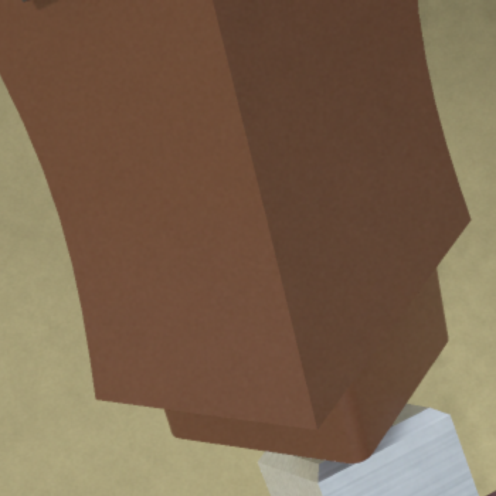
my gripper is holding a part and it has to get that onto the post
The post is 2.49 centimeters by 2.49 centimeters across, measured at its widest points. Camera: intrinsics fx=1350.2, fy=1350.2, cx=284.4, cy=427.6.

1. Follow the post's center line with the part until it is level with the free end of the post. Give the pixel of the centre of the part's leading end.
(329, 432)
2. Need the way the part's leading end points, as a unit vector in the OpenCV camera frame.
[0.21, 0.80, 0.57]
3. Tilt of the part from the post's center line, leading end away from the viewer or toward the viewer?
away
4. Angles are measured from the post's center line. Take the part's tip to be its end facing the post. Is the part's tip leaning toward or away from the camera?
It's leaning away from the camera.
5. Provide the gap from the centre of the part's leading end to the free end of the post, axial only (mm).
9
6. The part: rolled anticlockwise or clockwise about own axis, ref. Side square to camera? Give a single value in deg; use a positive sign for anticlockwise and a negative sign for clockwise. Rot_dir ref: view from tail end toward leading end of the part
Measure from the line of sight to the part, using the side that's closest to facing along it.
-34.2
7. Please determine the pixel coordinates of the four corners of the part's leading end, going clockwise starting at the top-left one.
(268, 317), (454, 334), (364, 467), (165, 437)
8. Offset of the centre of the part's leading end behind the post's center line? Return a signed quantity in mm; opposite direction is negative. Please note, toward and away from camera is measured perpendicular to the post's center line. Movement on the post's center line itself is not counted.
+1
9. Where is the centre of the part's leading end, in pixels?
(311, 385)
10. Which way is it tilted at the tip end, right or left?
left
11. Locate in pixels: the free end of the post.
(346, 428)
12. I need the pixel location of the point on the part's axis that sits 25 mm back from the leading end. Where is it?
(279, 252)
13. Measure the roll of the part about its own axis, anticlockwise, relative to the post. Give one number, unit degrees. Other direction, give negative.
+32.2
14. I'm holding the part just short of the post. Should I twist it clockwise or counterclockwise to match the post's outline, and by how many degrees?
Clockwise, 32.2 degrees.
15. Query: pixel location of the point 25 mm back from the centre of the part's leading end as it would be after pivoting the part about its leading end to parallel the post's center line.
(257, 242)
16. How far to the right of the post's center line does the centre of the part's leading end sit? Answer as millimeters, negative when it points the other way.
-3
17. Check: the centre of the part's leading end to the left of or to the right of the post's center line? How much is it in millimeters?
3 mm left
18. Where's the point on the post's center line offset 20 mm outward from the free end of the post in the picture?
(303, 316)
